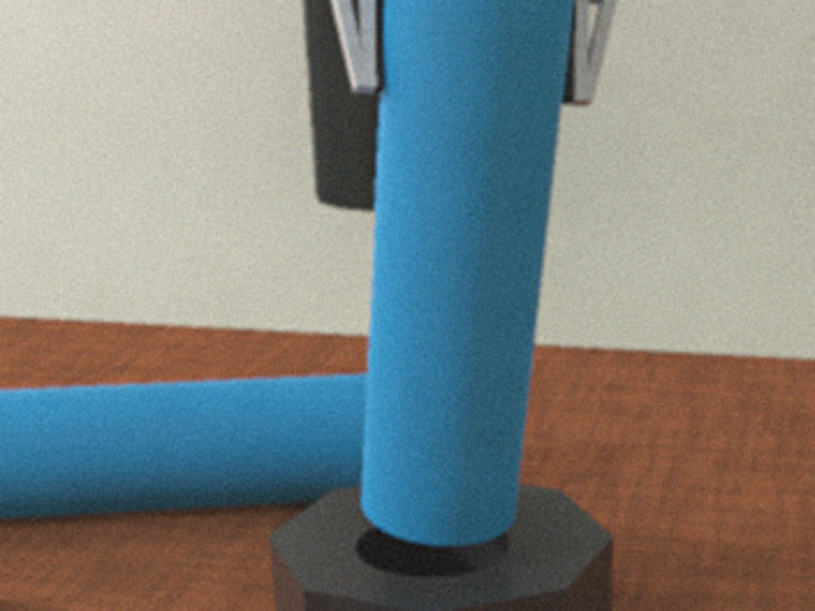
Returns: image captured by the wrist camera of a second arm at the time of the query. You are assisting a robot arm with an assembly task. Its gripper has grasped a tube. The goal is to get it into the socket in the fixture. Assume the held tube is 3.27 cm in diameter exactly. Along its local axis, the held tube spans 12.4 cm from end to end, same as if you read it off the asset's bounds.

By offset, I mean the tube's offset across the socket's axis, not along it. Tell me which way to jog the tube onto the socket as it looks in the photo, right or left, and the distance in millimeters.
Left, 1.6 millimeters
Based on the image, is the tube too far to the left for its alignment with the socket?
No
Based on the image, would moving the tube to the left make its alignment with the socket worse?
No
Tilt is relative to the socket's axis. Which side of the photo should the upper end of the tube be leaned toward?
The left.
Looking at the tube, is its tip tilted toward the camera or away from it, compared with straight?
away
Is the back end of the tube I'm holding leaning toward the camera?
Yes.
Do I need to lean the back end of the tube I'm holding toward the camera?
No.
